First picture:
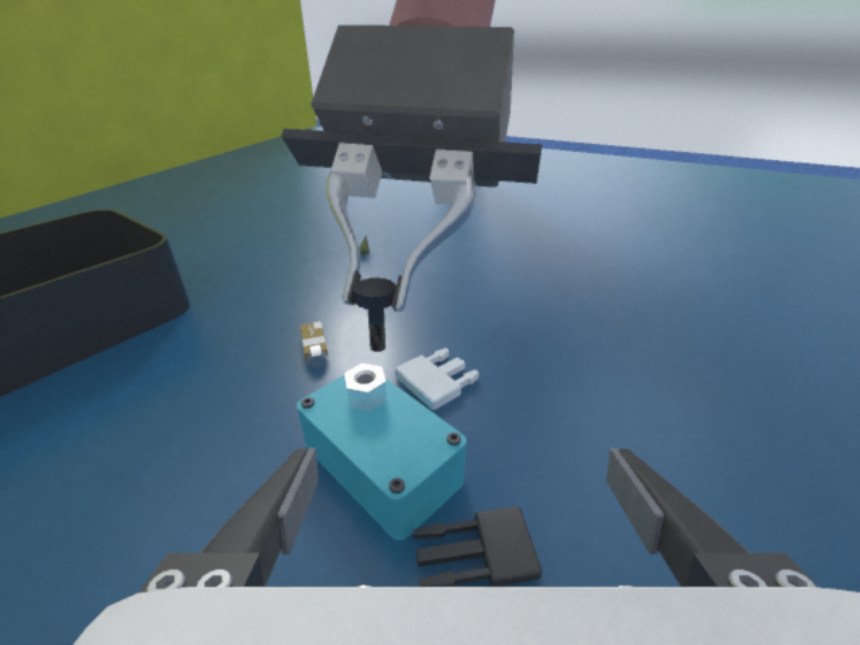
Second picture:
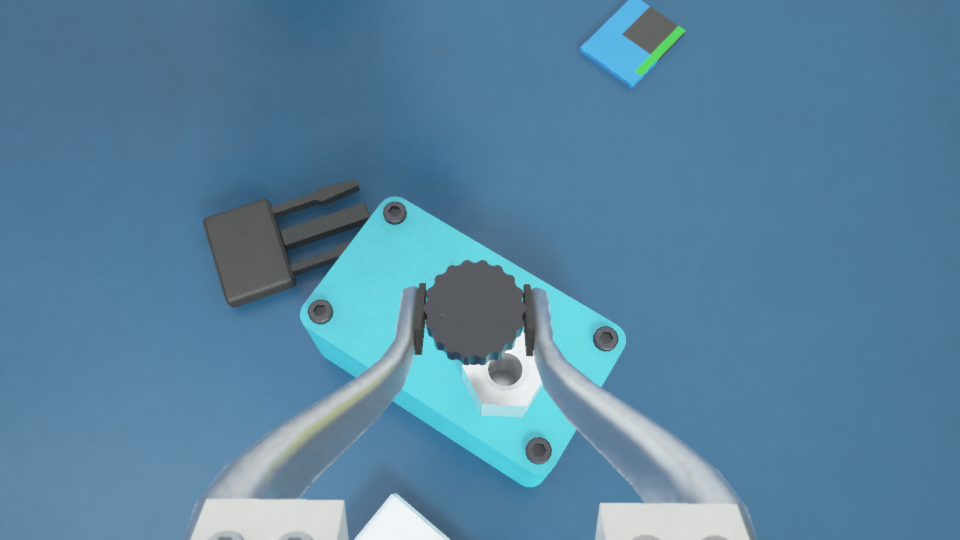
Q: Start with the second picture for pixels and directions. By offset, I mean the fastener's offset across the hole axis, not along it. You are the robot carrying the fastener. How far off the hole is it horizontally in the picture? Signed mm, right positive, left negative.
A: -8.1 mm
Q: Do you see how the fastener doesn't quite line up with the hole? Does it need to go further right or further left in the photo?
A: It needs to go further right.
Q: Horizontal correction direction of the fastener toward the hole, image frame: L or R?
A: R
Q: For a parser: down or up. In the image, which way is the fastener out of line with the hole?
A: down
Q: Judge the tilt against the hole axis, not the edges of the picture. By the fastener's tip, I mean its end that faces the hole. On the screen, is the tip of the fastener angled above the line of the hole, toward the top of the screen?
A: Yes
